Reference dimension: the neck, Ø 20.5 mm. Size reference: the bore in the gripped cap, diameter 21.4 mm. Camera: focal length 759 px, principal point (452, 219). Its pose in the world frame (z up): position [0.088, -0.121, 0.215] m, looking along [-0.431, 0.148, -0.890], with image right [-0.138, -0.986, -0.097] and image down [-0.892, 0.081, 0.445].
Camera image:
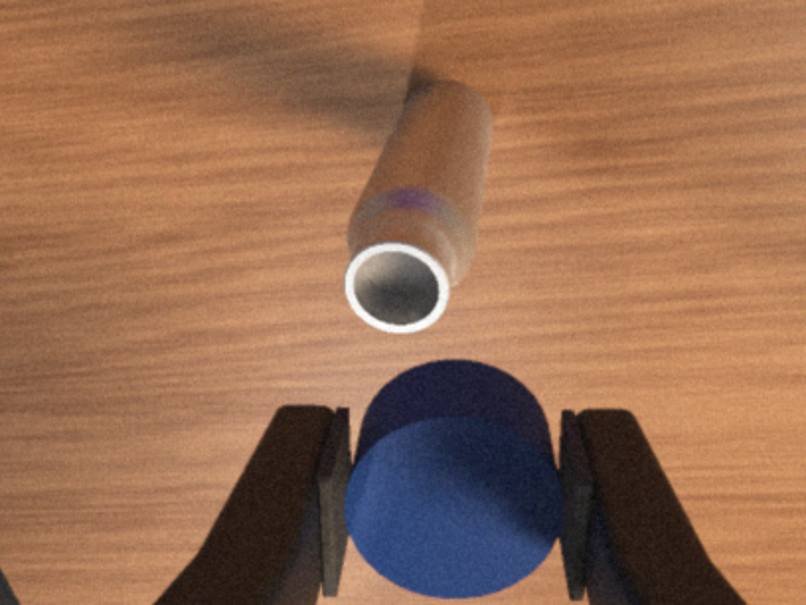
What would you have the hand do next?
Tilt the gripped cap's back end 3° left and 9° away from the camera, pivoting on its leading end. Shift the gripped cap 14.4 mm left and 5.6 mm away from the camera. Then guide it straight on.
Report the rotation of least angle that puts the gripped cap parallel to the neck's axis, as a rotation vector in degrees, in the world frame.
[-6, -8, 0]
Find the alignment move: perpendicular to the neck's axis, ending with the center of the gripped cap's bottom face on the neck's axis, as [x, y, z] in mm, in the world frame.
[-0.5, 15.5, 0.0]
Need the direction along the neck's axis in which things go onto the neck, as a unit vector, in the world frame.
[0.00, 0.00, -1.00]
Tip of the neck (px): (396, 289)
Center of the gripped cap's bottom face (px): (454, 443)
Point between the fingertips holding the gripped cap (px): (454, 461)
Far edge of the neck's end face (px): (388, 330)
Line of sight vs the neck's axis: 33°
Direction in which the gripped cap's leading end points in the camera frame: [0.01, -0.31, 0.95]
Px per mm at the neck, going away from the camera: 4.4
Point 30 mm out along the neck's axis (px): (364, 391)
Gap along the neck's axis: 42.8 mm
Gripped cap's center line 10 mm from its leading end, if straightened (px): (447, 499)
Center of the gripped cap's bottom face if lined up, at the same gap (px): (346, 450)
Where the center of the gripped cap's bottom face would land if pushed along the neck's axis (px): (476, 281)
